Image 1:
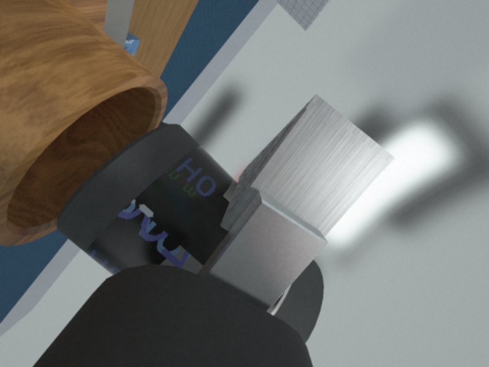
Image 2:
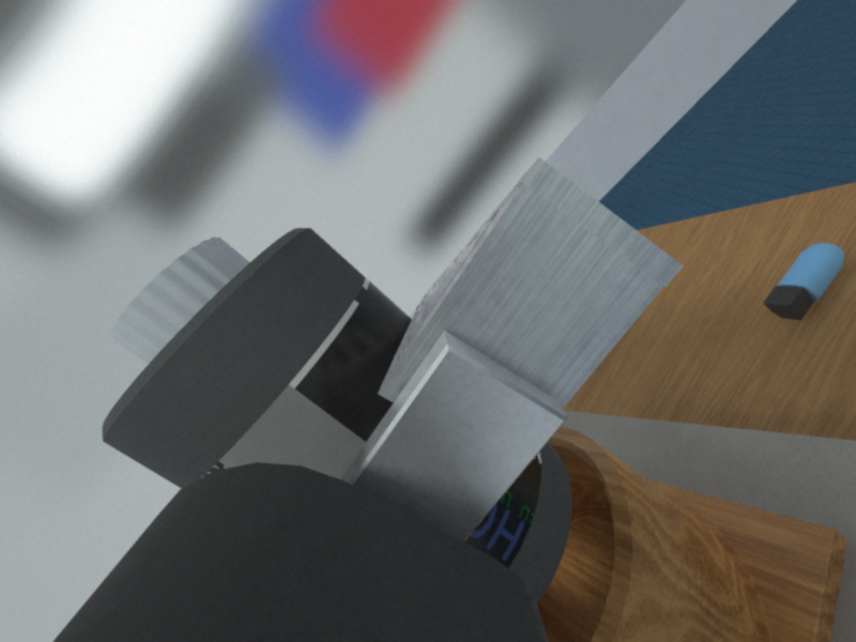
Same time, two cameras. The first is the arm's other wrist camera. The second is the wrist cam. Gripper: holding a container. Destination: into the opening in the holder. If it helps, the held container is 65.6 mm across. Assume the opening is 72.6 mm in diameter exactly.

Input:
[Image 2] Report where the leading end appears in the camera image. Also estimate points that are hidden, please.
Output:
[485, 525]

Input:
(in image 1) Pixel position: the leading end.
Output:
[125, 172]

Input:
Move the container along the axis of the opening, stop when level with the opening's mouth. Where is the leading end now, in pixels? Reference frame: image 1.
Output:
[107, 159]

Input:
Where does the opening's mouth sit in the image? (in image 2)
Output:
[509, 547]

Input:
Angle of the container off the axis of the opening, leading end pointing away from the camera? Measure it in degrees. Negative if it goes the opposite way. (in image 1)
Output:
-1

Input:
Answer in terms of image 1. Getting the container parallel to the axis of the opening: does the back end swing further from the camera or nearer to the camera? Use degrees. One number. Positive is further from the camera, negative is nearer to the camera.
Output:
-1

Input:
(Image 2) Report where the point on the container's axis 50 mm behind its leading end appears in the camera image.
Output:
[366, 435]

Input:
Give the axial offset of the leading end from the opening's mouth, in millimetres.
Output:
9.4 mm

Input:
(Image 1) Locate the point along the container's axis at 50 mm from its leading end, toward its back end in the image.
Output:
[204, 245]

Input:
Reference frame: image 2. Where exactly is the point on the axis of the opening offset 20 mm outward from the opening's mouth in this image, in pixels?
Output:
[460, 517]

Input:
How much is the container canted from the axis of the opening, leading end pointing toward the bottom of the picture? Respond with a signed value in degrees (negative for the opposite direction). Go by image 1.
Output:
-7

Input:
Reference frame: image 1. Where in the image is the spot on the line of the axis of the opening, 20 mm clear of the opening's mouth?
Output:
[142, 188]

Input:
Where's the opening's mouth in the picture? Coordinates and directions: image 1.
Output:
[102, 160]

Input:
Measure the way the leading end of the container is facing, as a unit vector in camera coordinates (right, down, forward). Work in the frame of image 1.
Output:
[-0.69, -0.70, -0.16]

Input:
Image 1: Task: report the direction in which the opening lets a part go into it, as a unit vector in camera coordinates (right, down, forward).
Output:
[-0.77, -0.62, -0.18]

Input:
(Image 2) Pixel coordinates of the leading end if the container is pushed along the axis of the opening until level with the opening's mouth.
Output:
[507, 538]

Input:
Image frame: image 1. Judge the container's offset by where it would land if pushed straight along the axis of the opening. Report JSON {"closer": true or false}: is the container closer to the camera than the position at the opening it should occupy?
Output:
{"closer": false}

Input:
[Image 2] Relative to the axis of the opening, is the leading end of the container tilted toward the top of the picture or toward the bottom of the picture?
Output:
down
